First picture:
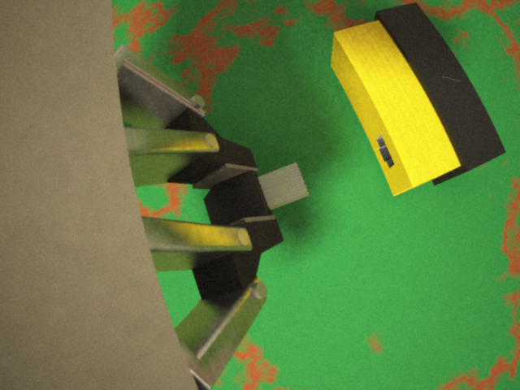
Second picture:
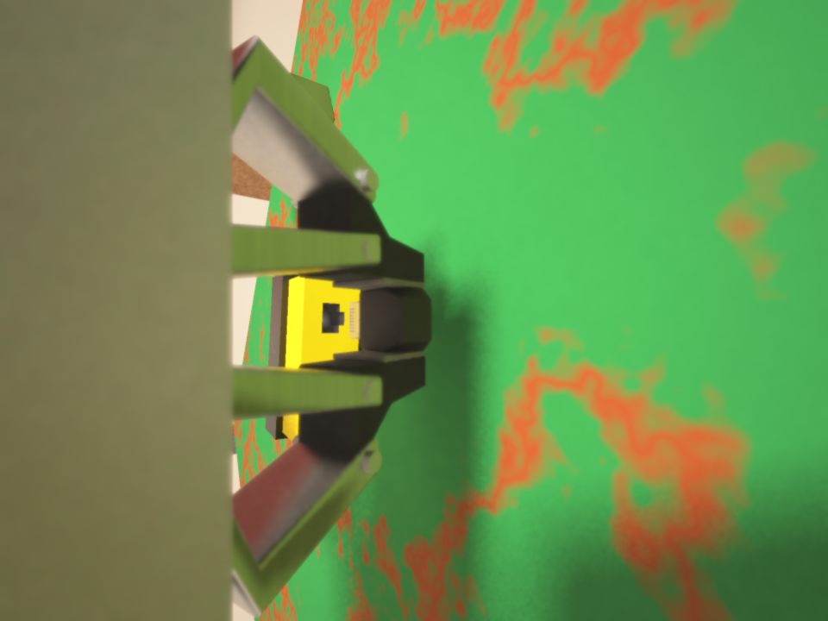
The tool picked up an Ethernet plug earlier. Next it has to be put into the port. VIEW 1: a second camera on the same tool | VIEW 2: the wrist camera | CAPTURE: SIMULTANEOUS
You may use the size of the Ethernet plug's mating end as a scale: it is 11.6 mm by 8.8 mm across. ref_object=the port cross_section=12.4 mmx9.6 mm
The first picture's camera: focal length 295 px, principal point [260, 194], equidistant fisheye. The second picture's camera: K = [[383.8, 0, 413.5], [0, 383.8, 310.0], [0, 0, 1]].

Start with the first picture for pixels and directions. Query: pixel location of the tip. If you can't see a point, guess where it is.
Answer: [302, 179]
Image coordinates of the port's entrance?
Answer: [385, 151]
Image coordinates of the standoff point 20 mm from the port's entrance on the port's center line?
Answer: [338, 170]
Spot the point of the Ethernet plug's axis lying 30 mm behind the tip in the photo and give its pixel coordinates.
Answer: [226, 208]
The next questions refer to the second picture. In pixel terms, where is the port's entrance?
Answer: [330, 318]
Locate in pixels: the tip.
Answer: [358, 320]
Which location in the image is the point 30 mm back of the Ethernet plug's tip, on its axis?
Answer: [405, 319]
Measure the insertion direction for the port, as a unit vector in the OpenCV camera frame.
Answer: [-0.53, 0.03, 0.85]
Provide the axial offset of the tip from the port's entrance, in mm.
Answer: 33.7 mm
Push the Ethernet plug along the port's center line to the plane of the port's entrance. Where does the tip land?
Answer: [324, 320]
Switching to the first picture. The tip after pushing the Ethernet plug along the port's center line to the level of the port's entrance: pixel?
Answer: [385, 146]
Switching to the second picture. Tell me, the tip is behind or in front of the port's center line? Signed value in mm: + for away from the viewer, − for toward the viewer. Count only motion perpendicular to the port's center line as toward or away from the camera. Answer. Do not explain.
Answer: -2.9
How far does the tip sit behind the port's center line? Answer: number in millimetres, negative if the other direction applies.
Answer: -2.9
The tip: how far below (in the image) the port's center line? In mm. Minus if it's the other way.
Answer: 0.9
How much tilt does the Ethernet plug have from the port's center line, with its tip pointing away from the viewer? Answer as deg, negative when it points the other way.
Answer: 0
